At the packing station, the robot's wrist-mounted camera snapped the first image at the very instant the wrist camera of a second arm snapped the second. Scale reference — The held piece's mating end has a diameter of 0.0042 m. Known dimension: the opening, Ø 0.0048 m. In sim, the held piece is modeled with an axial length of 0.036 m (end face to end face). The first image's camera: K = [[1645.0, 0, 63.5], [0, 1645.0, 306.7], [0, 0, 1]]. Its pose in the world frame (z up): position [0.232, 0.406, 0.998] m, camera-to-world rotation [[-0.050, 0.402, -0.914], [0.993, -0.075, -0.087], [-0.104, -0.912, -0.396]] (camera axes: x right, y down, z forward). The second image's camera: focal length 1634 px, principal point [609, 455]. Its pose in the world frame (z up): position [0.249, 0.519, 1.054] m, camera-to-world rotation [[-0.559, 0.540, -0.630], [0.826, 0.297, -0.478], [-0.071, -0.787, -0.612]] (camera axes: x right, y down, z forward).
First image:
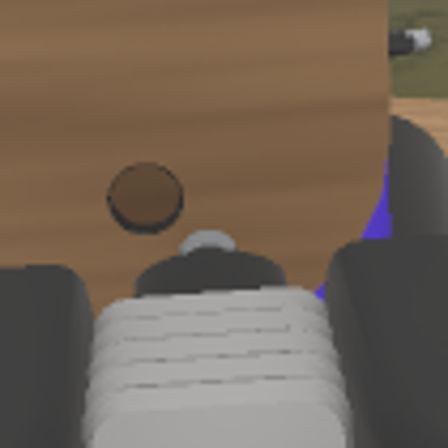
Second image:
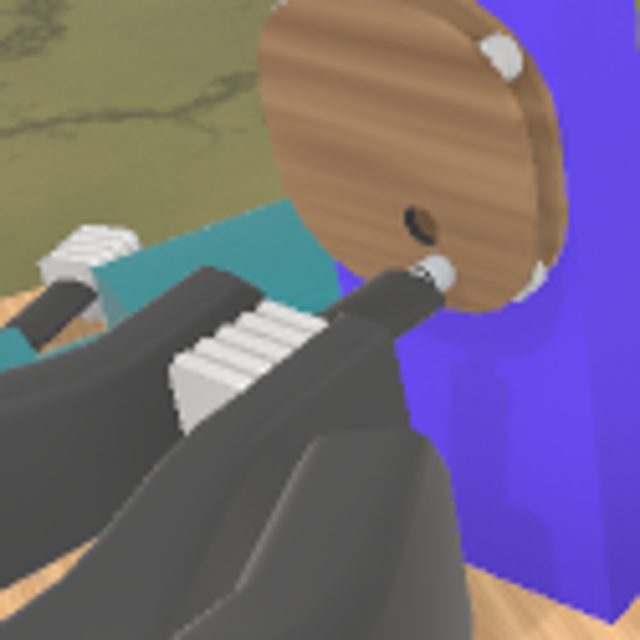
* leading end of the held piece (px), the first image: [208, 258]
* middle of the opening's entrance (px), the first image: [145, 199]
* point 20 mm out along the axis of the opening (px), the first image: [144, 320]
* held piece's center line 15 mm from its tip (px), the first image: [212, 343]
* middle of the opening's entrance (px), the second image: [421, 226]
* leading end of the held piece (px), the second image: [441, 270]
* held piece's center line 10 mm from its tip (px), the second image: [384, 308]
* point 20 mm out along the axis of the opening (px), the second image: [305, 309]
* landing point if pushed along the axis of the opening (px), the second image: [452, 262]
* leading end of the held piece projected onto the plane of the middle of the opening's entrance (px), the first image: [207, 247]
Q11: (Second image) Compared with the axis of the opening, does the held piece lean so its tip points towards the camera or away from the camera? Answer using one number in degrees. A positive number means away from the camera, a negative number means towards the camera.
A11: +1
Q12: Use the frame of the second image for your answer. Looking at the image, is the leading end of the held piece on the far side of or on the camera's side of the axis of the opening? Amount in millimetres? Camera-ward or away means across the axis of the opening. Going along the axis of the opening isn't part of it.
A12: 1 mm to the camera's side
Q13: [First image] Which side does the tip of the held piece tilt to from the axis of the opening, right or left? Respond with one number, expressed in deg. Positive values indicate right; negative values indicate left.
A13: +1
